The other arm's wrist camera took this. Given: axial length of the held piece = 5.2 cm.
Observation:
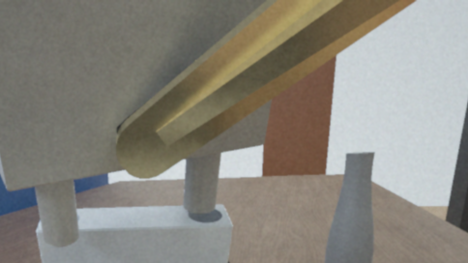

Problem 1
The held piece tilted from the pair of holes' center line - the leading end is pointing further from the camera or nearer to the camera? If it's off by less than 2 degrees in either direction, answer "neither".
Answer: neither
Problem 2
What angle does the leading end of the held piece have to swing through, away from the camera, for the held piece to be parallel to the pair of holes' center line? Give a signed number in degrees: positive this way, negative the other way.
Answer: 0
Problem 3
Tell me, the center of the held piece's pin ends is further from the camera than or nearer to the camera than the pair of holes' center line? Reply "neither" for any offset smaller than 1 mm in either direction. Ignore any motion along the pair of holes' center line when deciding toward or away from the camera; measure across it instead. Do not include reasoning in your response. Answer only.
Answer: Nearer
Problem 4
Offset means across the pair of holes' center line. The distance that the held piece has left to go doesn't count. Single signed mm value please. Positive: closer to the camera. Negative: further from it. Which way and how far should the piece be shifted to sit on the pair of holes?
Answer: -4.7
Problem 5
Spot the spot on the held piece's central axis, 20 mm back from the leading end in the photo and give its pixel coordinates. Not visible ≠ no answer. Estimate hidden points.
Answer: [132, 132]
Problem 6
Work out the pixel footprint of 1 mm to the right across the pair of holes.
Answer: 4.3
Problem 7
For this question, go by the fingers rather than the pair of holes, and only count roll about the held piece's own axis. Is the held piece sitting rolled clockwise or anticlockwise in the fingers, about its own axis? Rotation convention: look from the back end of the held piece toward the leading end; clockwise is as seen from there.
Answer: Anticlockwise
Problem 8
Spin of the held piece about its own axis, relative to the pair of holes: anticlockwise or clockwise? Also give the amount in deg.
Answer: Anticlockwise, 22 degrees
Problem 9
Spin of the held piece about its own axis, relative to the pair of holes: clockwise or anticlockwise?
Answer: Anticlockwise
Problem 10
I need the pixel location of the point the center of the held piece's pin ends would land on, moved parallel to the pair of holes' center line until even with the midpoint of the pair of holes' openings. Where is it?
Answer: [134, 226]
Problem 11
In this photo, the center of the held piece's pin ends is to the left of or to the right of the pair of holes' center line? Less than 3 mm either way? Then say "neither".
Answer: neither
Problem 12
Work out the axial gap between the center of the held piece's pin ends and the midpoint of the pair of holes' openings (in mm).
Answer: 0.9 mm
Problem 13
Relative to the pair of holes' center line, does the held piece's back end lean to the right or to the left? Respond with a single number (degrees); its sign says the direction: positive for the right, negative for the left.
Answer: 0
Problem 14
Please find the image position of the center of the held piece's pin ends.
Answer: [134, 222]
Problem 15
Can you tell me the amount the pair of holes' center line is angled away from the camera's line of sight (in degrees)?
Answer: 63 degrees
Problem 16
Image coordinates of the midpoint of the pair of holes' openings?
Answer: [133, 216]
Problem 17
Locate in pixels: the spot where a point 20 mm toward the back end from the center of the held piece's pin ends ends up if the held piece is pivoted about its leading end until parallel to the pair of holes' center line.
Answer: [131, 131]
